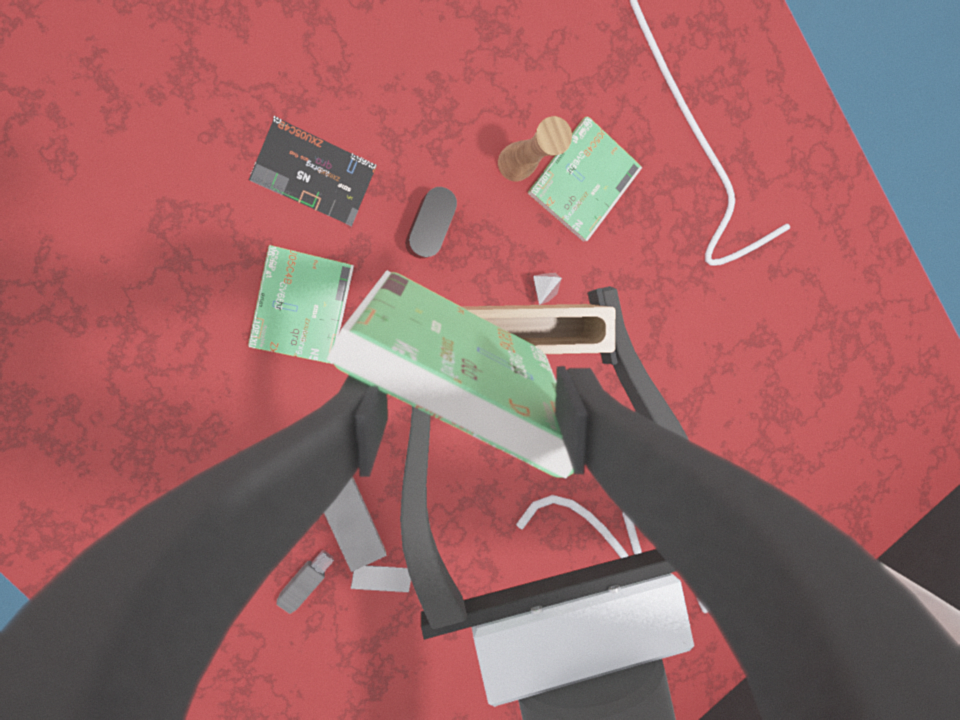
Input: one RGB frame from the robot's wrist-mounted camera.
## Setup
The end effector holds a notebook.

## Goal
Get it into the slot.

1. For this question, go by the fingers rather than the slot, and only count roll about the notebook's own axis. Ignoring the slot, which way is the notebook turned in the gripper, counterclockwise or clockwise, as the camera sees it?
It's turned clockwise in the gripper.

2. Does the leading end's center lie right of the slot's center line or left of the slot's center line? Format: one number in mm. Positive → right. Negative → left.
-23.7

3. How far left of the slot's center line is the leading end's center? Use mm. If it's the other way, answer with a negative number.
23.7

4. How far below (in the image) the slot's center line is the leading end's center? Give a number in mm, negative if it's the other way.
-3.9

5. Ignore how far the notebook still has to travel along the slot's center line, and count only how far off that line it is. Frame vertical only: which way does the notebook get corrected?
Toward the bottom

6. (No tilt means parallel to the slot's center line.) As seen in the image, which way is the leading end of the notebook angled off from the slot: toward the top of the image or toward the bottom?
top

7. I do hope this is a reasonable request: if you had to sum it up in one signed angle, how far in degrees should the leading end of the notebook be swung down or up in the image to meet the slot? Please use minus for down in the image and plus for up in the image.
-10°

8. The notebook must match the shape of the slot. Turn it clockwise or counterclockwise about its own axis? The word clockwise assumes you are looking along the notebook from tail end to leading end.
counterclockwise

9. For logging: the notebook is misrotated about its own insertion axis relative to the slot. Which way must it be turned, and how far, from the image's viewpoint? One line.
counterclockwise 29 degrees
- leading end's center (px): (463, 324)
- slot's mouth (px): (522, 331)
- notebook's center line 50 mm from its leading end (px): (462, 366)
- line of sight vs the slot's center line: 11°
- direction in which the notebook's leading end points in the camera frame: [-0.02, -0.30, 0.95]

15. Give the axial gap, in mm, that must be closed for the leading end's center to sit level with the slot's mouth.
Can't tell exactly when looking along the axis: about 0 to 24 mm. A side view would help.
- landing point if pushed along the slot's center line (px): (461, 322)
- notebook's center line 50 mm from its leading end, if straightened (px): (477, 336)
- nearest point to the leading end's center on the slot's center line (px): (527, 334)
